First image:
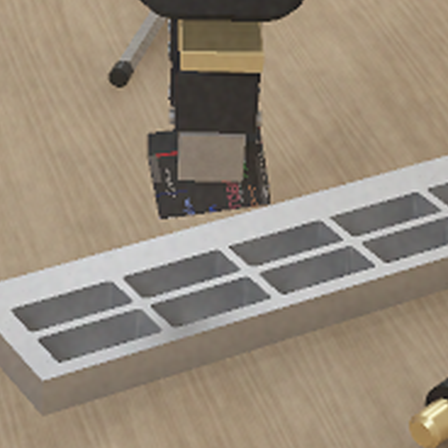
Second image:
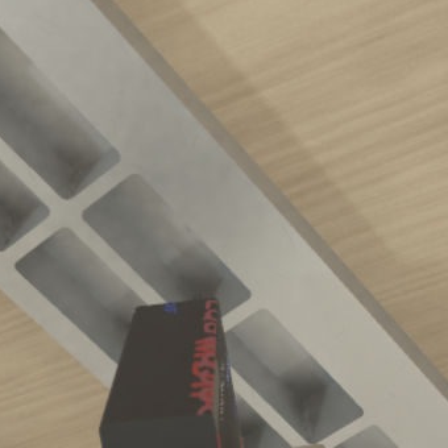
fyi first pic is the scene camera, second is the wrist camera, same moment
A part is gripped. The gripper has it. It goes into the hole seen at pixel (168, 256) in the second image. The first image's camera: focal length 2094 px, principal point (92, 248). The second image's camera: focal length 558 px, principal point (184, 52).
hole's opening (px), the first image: (181, 273)
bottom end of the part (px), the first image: (214, 200)
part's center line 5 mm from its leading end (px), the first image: (211, 186)
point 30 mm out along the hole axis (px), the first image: (184, 191)
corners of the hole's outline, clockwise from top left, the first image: (120, 277), (218, 248), (242, 270), (143, 299)
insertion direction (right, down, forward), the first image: [-0.01, 0.85, 0.53]
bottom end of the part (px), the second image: (193, 405)
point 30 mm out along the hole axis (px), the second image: (161, 388)
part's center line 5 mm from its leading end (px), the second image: (191, 431)
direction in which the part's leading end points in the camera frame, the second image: [0.08, -0.11, 0.99]
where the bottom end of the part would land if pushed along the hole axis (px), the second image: (192, 293)
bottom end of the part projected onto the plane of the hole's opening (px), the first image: (211, 269)
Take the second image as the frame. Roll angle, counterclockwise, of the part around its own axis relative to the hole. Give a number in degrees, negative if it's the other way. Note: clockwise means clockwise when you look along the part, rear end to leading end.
-29.9
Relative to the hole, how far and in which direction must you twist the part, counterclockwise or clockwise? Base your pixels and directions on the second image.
Twist it 29.9° counterclockwise.
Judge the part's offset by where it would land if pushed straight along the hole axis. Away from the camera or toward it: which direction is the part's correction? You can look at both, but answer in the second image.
Toward the camera.
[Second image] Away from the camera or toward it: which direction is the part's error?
Away from the camera.
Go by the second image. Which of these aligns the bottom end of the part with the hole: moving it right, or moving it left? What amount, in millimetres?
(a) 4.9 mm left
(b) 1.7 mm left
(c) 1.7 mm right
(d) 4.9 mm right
a
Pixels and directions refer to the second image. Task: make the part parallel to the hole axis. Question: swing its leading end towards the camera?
yes
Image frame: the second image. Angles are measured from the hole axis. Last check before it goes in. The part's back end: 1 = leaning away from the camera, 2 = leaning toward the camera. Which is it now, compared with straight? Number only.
2
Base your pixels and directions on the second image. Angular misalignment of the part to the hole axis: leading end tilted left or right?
right
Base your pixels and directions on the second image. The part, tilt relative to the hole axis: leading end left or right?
right
